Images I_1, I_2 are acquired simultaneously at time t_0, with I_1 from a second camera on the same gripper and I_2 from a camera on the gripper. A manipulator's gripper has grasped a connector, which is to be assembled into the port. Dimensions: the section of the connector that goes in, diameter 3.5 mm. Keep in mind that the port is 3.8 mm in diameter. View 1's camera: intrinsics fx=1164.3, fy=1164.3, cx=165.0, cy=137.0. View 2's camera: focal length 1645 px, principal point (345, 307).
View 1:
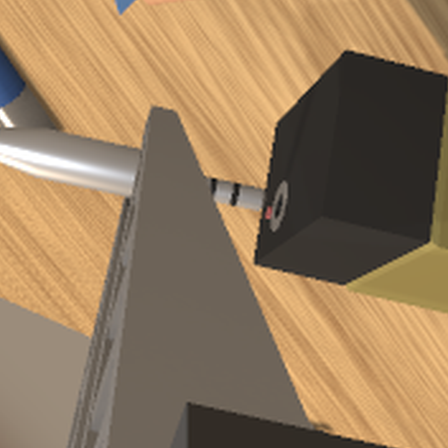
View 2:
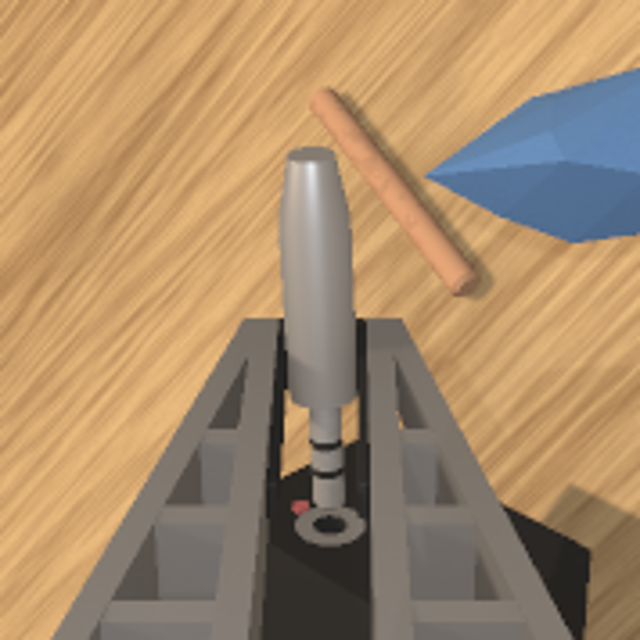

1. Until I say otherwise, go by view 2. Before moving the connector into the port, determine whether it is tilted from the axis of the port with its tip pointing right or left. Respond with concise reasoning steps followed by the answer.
Tip at (329, 503)
30 mm back along its center line: (316, 256)
If it were straight, that would be at (328, 259)
The difference has a component of 12.0 px left
At about 9.73 px/mm, that's 12.0 / 9.73 = 1.2 mm
Its tail end leans asin(1.2 / 30) = 2° that way, so its tip points right
=> Right
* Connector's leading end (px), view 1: (263, 200)
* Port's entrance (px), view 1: (279, 206)
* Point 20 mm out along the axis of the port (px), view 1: (151, 175)
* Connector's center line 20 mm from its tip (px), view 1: (134, 172)
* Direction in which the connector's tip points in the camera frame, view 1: [0.97, 0.21, 0.08]
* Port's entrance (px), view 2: (330, 525)
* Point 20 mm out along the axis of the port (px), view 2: (329, 368)
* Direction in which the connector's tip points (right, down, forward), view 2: [0.04, 0.90, 0.43]
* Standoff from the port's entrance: 2.3 mm
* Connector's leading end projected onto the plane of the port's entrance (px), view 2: (329, 521)
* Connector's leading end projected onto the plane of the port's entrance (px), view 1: (278, 203)
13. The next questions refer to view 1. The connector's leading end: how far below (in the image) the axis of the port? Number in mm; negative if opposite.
-0.3
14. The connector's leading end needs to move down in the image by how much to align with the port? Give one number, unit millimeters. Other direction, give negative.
0.3
